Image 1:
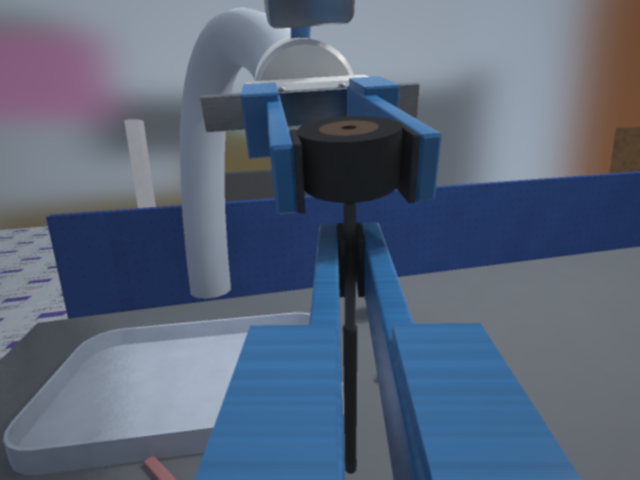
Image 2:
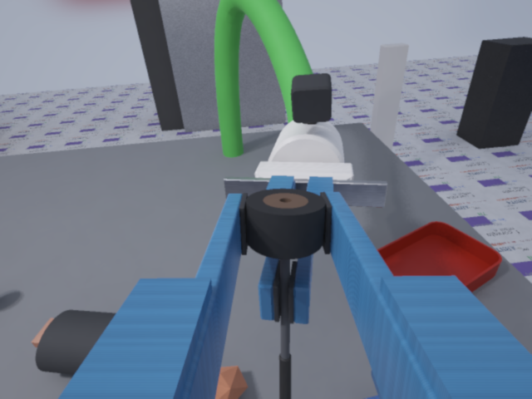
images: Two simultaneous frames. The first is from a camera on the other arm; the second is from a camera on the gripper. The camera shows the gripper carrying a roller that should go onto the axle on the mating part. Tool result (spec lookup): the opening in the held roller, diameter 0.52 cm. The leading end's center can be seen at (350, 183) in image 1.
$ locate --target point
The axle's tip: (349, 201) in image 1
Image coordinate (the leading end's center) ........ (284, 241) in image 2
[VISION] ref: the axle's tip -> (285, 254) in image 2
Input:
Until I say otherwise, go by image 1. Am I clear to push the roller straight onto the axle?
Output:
Yes. It's lined up and straight, so push it straight on.
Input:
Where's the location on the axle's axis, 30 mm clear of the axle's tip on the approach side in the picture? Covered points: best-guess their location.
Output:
(349, 113)
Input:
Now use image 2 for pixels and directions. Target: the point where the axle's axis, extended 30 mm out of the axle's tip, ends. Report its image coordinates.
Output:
(284, 190)
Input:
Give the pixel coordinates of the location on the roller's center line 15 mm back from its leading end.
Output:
(285, 209)
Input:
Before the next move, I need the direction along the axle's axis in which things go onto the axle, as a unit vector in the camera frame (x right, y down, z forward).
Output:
[0.02, 0.95, 0.31]
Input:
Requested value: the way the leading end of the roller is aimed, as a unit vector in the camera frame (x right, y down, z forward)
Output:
[0.00, 0.95, 0.31]
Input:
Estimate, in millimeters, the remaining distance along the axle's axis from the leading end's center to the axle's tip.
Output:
7 mm
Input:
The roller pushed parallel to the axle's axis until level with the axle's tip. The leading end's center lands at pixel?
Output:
(284, 254)
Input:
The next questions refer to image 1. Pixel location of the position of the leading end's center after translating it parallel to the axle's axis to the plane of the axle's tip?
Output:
(350, 201)
